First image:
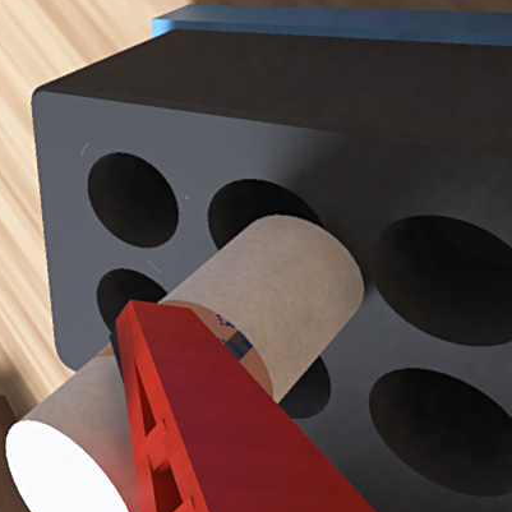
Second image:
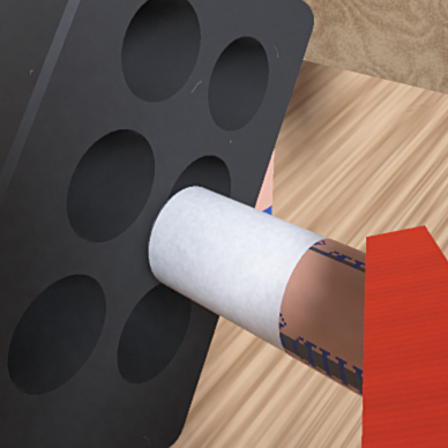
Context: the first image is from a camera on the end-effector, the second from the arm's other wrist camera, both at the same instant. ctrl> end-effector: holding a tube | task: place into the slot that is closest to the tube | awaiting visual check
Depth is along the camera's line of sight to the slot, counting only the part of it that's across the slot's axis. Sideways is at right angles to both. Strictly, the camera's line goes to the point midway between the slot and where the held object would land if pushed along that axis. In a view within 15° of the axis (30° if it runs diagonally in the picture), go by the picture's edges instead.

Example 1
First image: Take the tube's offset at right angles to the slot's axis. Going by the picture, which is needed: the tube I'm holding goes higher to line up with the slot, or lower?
higher
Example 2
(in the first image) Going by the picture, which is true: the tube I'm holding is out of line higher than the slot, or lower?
lower
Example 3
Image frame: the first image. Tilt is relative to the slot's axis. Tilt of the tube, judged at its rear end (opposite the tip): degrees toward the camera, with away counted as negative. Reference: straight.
-3°
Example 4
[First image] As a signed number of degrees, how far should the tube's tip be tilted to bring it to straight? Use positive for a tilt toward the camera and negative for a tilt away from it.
-3°
